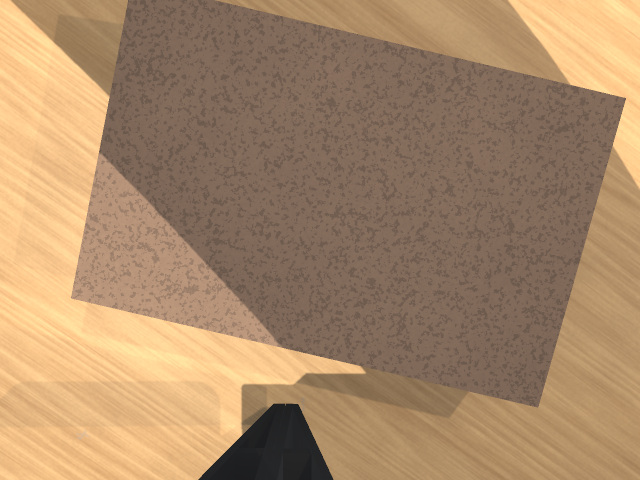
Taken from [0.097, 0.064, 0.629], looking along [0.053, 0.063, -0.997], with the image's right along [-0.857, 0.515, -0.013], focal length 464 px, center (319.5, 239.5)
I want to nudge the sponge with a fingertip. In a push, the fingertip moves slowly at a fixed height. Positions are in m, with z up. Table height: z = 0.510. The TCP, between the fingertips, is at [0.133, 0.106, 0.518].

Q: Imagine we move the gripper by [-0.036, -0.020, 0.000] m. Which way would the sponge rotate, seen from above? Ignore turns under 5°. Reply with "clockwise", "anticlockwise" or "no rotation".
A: anticlockwise

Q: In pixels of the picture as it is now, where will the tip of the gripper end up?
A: [369, 281]

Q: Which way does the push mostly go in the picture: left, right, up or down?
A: up

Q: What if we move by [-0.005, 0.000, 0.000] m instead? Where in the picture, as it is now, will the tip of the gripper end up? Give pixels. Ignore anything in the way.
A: [303, 413]

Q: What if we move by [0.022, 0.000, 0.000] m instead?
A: [210, 467]
